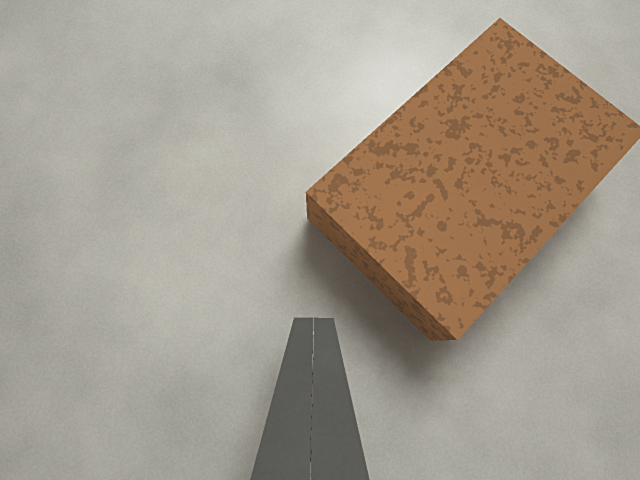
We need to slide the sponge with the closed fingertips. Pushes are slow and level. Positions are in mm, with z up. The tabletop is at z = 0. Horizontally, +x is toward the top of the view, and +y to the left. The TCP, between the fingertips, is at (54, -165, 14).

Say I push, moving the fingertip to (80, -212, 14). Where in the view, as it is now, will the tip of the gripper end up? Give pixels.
(445, 254)

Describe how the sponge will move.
It slides, and turns counterclockwise by about 15° (seen from above).

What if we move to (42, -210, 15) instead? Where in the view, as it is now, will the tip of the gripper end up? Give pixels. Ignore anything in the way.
(449, 363)

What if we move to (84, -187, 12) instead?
(374, 244)
